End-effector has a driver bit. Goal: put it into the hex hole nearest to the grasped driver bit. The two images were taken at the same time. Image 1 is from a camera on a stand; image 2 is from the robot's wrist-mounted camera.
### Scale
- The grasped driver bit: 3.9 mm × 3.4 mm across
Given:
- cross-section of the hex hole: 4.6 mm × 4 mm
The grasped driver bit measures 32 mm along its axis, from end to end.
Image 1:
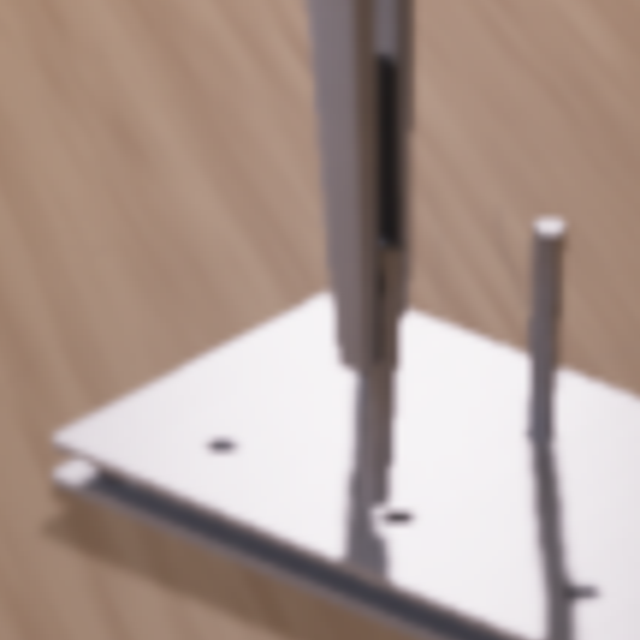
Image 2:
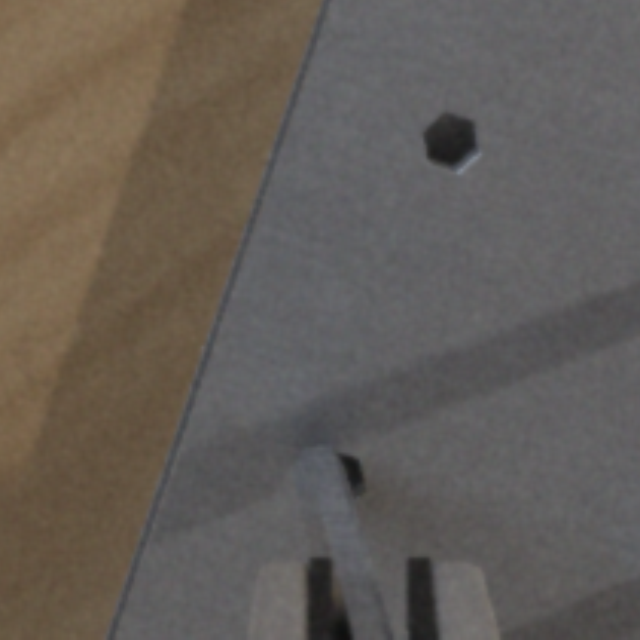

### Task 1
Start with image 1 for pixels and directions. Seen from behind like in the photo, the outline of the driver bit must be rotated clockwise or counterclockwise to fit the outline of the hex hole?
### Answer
clockwise
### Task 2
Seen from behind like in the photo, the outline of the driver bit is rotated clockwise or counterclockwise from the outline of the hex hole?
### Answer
counterclockwise
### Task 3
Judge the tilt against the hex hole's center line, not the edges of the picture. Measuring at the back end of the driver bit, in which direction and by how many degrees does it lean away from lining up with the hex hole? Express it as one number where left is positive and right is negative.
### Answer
-2°
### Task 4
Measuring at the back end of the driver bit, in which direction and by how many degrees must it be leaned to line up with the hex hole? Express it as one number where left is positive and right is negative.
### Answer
+2°
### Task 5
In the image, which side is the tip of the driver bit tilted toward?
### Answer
Left
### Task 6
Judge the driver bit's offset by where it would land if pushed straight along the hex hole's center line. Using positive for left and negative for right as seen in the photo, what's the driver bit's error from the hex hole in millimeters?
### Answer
+2.6 mm
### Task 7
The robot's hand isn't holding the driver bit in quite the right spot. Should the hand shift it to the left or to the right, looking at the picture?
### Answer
It should shift it to the right.
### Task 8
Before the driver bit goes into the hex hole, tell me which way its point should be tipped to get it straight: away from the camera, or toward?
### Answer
Away
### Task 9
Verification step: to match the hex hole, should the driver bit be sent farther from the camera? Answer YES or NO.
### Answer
YES
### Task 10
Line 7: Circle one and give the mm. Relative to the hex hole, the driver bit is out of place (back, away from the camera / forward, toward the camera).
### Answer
Forward, toward the camera, 0.7 mm
